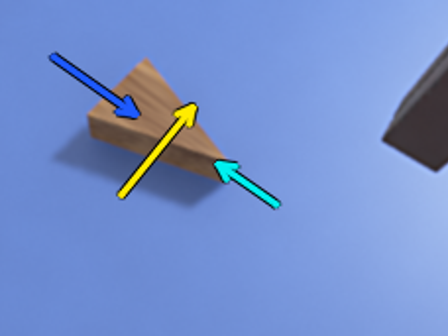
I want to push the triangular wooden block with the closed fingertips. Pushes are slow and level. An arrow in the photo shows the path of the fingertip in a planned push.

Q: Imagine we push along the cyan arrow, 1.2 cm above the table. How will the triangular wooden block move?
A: It slides along with almost no turn.
